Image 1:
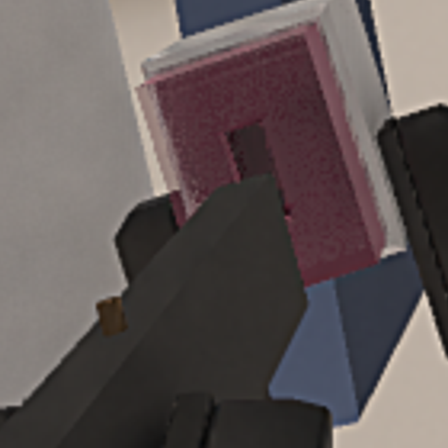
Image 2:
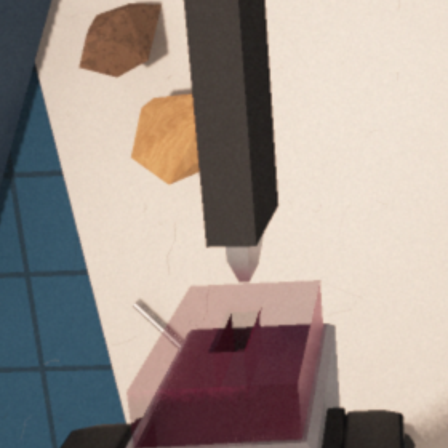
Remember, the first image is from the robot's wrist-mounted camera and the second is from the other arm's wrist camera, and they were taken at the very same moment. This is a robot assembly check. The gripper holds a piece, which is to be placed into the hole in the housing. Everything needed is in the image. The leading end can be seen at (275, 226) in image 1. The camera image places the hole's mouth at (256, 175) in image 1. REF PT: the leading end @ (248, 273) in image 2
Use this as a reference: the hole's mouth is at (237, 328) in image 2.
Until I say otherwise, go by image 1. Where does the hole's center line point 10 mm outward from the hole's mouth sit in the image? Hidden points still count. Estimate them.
(231, 205)
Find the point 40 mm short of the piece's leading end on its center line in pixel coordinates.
(150, 413)
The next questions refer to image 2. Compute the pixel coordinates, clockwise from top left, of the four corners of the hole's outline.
(231, 309), (258, 307), (243, 349), (212, 350)
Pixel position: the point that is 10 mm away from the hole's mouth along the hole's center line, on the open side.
(229, 249)
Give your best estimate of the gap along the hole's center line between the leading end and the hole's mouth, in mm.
8.5 mm
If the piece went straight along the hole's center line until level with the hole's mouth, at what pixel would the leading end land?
(255, 342)
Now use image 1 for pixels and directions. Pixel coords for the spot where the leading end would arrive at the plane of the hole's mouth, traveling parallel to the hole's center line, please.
(293, 200)
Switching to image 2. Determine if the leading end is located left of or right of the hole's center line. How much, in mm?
right, 1.9 mm
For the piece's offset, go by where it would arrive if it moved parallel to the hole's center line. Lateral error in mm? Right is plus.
1.9 mm
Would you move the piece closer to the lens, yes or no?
No
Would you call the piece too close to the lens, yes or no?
Yes
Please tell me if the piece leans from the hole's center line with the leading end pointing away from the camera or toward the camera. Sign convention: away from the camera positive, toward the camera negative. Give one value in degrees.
0
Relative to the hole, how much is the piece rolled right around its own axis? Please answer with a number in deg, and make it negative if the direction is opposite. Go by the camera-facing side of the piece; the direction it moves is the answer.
-2
